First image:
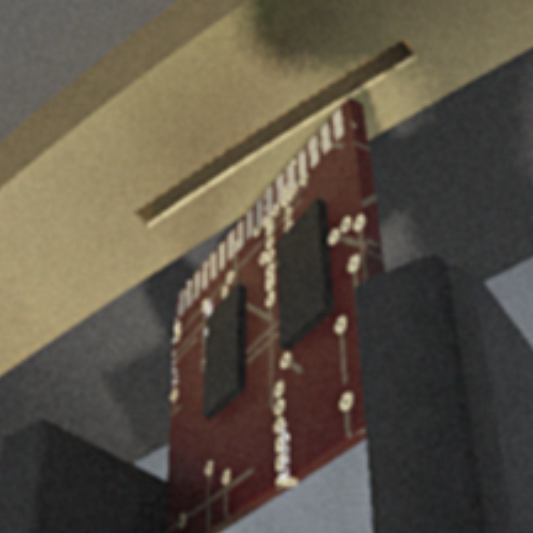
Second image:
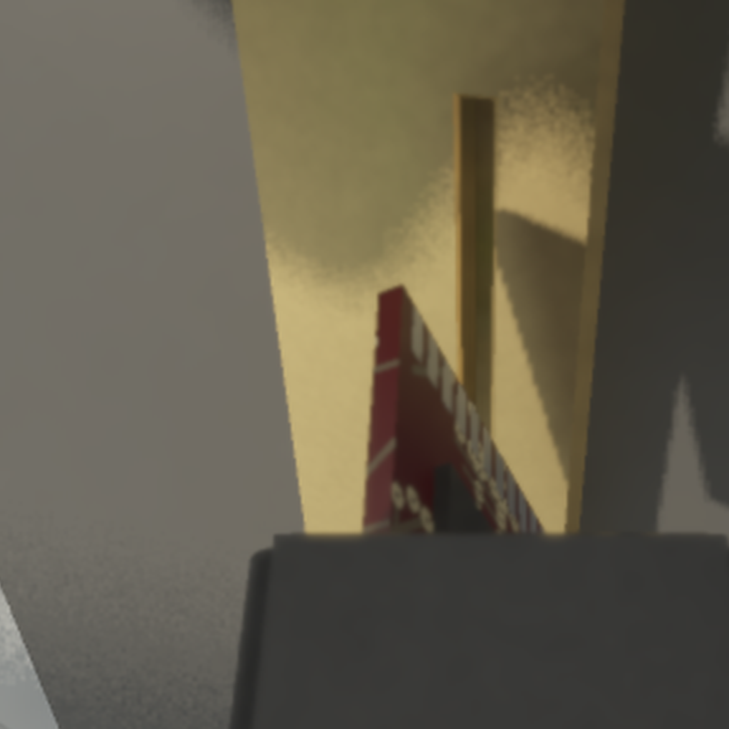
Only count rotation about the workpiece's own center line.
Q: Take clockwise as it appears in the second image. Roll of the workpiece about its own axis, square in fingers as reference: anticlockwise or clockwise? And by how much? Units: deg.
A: Anticlockwise, 23 deg
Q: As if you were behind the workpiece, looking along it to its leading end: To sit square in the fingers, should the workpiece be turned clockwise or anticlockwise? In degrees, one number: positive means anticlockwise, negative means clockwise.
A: -23
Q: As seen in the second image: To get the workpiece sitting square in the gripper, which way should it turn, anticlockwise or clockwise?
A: Clockwise
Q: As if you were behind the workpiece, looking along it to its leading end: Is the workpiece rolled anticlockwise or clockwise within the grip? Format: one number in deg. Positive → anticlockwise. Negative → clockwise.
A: +23
